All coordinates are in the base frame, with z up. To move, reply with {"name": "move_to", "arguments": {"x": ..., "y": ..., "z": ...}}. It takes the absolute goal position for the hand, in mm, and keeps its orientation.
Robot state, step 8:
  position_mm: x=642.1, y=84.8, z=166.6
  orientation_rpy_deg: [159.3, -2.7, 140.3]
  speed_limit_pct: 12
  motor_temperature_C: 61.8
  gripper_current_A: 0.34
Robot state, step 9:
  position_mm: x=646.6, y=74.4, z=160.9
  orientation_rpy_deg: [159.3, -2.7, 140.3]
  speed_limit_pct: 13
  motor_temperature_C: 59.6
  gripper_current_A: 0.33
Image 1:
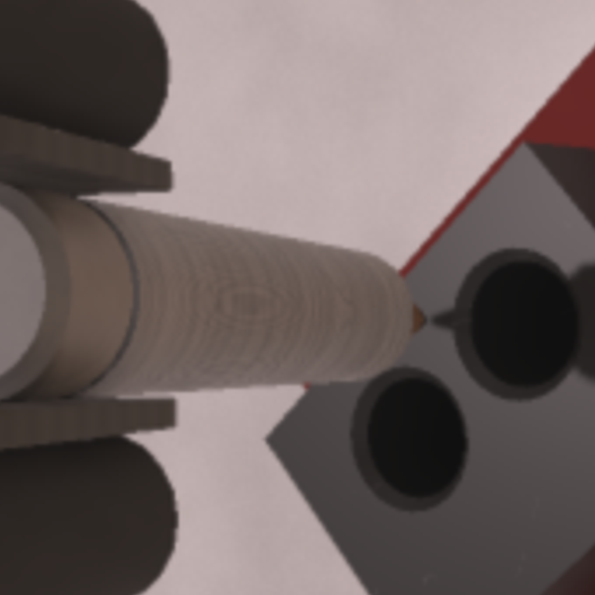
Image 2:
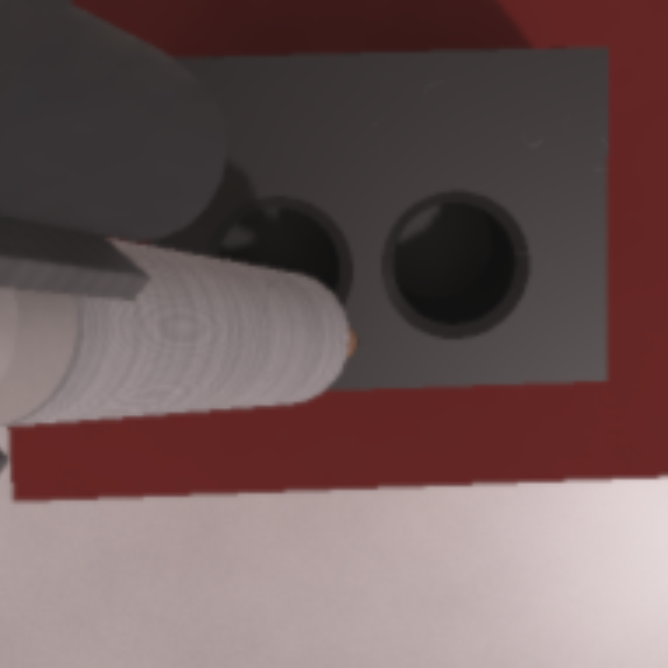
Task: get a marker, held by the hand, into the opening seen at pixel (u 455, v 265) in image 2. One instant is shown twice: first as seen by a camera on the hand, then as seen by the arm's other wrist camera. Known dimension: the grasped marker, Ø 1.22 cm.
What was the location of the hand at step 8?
x=642.1, y=84.8, z=166.6
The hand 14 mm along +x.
{"name": "move_to", "arguments": {"x": 660.6, "y": 74.4, "z": 160.9}}
